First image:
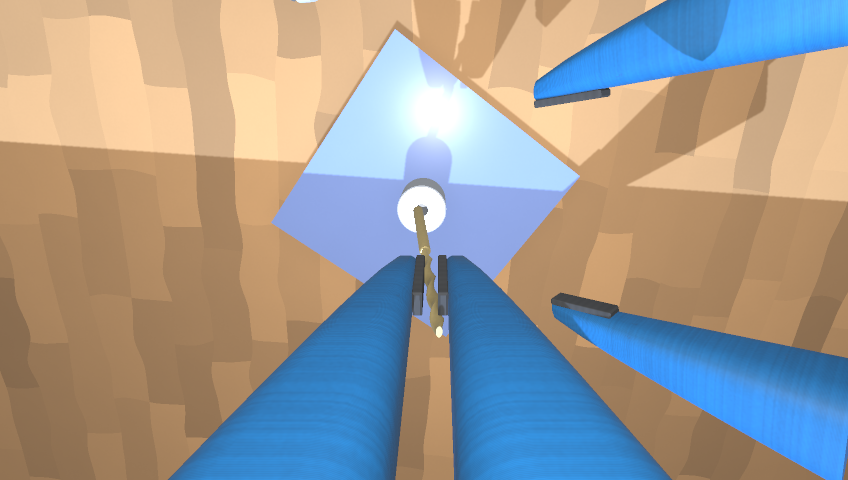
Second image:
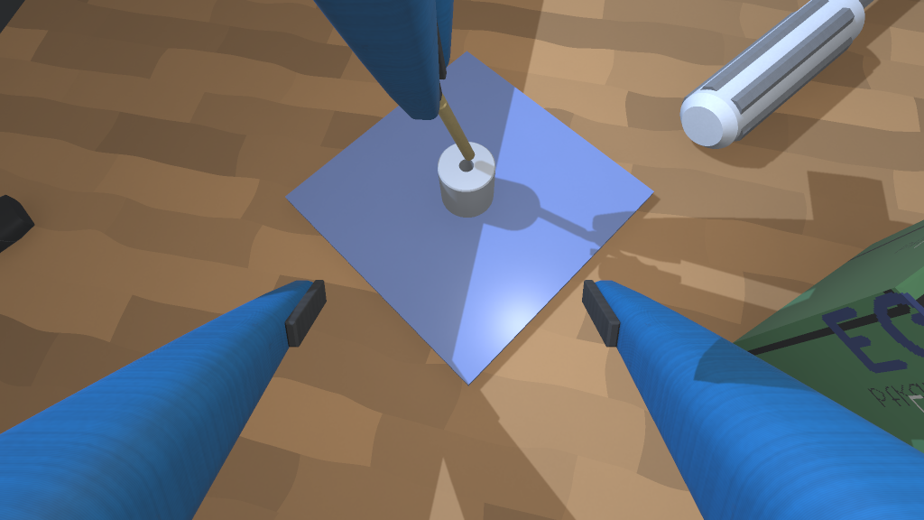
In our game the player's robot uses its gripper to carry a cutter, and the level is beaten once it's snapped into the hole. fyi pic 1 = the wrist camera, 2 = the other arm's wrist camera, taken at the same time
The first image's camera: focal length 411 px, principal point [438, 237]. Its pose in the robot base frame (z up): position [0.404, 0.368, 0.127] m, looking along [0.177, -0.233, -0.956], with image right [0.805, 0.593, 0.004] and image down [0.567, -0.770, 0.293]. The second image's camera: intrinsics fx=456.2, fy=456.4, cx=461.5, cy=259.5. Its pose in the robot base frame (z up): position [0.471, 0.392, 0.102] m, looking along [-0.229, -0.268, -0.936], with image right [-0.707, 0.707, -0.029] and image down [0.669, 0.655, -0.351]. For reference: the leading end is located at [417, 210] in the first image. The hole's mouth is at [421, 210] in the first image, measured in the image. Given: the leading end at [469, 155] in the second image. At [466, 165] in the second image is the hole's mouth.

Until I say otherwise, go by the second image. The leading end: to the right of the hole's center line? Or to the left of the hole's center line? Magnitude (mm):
Right, 1 mm
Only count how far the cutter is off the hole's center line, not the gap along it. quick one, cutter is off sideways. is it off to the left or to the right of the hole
to the right
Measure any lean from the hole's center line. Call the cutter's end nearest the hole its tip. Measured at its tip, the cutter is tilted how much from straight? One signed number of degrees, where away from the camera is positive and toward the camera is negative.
+4°
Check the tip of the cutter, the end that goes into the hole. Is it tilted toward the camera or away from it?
Away from it
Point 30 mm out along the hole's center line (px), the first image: [417, 234]
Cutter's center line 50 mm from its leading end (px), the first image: [433, 302]
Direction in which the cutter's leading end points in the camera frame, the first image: [-0.12, -0.51, 0.85]
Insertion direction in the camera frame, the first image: [0.00, -0.29, 0.96]
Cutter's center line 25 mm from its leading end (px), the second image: [442, 107]
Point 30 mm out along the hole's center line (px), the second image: [463, 97]
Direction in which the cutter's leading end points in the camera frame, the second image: [0.28, 0.26, 0.92]
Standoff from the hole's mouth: 3 mm
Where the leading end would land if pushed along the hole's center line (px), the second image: [469, 162]
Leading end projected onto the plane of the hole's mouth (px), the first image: [418, 207]
